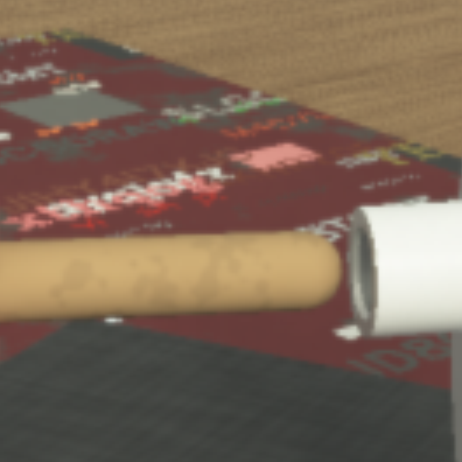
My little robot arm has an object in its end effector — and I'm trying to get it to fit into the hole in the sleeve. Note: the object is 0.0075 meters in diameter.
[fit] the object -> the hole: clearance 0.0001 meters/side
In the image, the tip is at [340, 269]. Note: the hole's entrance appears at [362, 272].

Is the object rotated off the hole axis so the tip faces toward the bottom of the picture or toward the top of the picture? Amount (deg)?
Down, 1°

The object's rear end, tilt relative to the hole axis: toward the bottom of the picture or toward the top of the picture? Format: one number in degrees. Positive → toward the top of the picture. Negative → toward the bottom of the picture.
1

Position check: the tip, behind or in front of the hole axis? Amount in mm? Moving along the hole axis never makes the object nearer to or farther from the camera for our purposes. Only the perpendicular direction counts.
Behind, 0.5 mm
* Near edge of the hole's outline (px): [371, 271]
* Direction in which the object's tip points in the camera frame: [0.98, 0.00, 0.21]
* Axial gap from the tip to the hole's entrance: 2.0 mm
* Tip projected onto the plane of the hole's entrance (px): [360, 267]
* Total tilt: 3°
